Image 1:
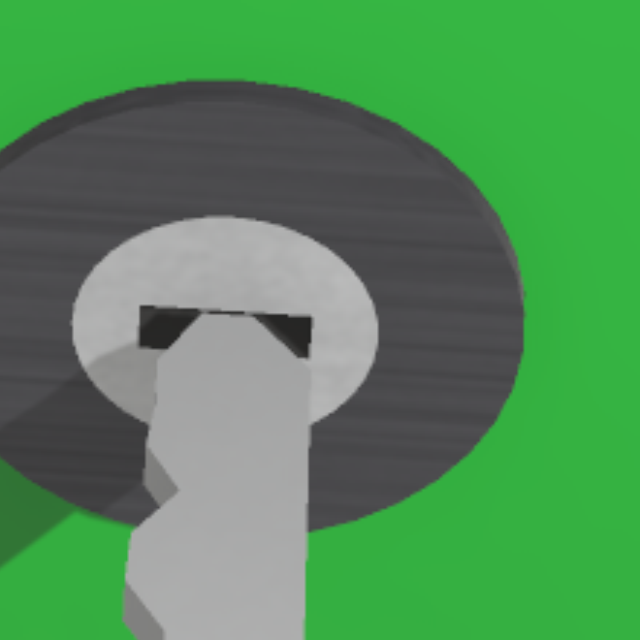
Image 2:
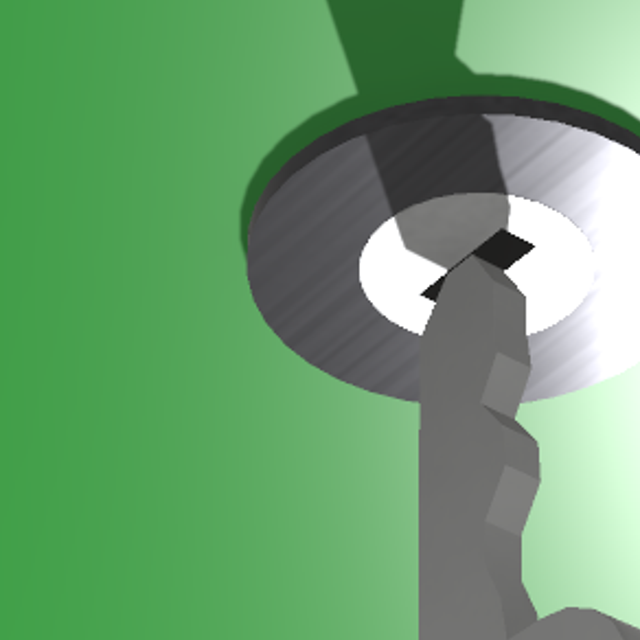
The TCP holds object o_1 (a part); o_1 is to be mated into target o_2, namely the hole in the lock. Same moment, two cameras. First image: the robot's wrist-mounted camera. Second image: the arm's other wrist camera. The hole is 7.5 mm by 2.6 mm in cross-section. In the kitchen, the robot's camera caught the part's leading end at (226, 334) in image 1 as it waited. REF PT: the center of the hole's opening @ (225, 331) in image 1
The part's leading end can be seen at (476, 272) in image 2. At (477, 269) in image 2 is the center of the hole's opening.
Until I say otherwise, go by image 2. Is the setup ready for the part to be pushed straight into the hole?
Yes. It's lined up and straight, so guide it straight in.
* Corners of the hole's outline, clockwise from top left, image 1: (140, 304), (313, 315), (309, 358), (137, 347)
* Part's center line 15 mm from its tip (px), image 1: (211, 602)
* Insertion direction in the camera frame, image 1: [0.03, -0.57, 0.82]
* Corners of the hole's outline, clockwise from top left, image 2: (418, 293), (502, 227), (537, 245), (453, 311)
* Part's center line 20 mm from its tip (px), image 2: (481, 585)
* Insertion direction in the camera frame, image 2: [-0.03, -0.68, 0.73]
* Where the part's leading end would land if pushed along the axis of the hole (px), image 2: (476, 270)
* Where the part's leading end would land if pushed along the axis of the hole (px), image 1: (226, 332)
